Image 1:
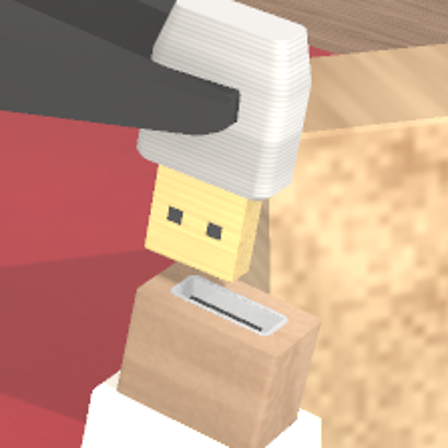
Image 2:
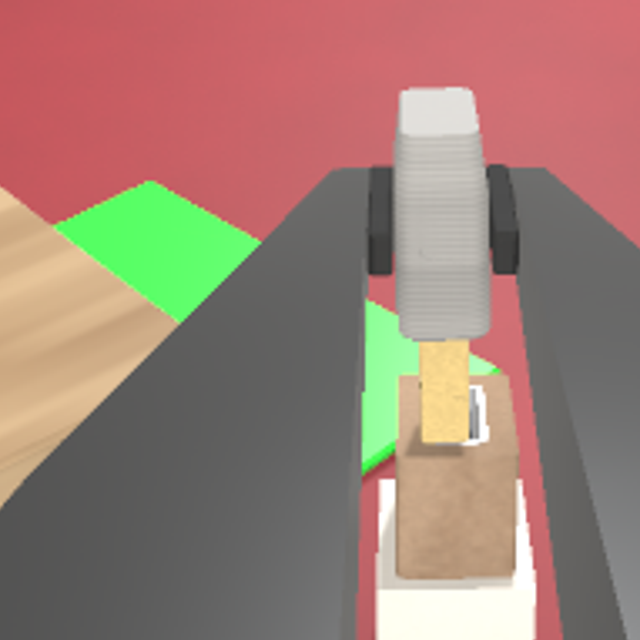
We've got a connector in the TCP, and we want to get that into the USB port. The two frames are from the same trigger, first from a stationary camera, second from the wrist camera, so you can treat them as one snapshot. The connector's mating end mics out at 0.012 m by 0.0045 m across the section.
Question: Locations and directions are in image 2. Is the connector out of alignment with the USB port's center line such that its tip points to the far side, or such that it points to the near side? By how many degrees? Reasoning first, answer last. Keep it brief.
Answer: Tip at (443, 414)
30 mm back along its center line: (438, 122)
If it were straight, that would be at (446, 118)
The difference has a component of 3.4 px to the near side
At about 2.86 px/mm, that's 3.4 / 2.86 = 1.2 mm
Its back end leans asin(1.2 / 30) = 2° that way, so its tip points to the far side
Answer: far side, 2°
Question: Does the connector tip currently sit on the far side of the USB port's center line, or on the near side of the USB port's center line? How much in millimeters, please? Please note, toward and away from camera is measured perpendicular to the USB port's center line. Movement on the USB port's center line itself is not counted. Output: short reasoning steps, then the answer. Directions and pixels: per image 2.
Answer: Image 2: tip at (443, 414), USB port at (455, 413)
Image 1: tip at (196, 260), USB port at (229, 305)
Let g be the gap along the axis, d the offset away from image 2's camera, and s the offset to the right in image 2
s ≈ -1.1 mm
In image 2 it looks -0.1 mm out along the axis: 0.9 g + 0.44 d = -0.1
In image 1 it looks -5.0 mm across the axis (right is positive): 0.91 d - 0.42 s = -5.0
Solving: g = 2.8 mm, d = -6.0 mm
Answer: near side, 6.0 mm
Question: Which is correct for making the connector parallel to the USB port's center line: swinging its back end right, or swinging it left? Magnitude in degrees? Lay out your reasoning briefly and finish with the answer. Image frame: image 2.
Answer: Tip at (443, 414)
30 mm back along its center line: (438, 122)
If it were straight, that would be at (446, 118)
The difference has a component of 8.3 px left
At about 11.02 px/mm, that's 8.3 / 11.02 = 0.8 mm
Its back end leans asin(0.8 / 30) = 2° that way, so its tip points right
Answer: right, 2°
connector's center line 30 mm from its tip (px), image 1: (239, 25)
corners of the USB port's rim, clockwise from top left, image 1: (174, 291), (195, 277), (284, 318), (264, 334)
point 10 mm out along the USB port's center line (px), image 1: (245, 231)
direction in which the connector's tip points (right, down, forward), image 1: [-0.17, 0.89, 0.42]
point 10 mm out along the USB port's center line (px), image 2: (456, 324)
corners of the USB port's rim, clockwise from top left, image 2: (430, 387), (476, 387), (481, 440), (432, 440)
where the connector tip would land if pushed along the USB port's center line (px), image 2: (443, 440)
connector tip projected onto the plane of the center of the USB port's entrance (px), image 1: (191, 281)
